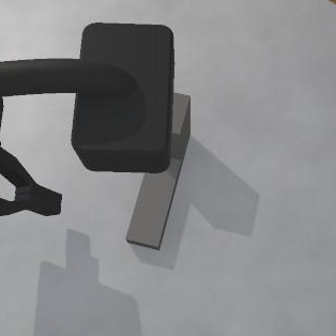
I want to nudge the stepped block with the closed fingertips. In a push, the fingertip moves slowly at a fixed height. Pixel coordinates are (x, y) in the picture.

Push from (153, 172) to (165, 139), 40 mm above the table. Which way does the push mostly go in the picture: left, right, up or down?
up

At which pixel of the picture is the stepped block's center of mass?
(164, 157)

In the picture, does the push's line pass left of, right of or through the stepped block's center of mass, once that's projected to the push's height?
Through it

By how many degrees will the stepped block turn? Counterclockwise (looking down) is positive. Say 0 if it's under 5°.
0
